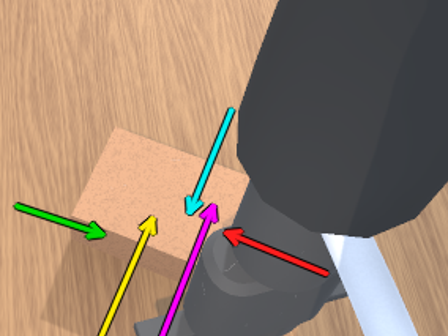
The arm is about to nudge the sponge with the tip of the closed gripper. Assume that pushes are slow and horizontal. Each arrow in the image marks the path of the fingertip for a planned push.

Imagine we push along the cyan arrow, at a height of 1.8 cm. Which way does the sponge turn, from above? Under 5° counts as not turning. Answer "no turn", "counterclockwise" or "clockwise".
clockwise
